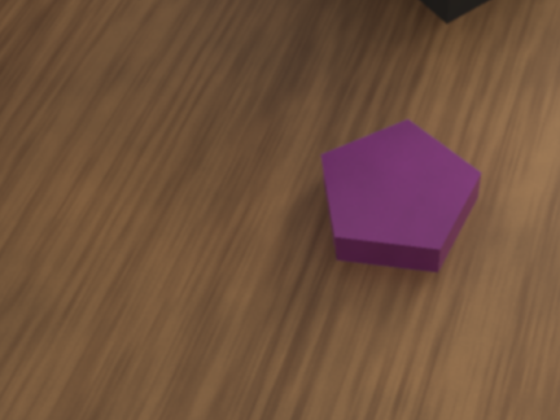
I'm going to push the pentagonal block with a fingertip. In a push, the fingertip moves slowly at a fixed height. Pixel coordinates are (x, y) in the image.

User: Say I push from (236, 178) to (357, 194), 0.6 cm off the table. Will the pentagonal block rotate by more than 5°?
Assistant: No
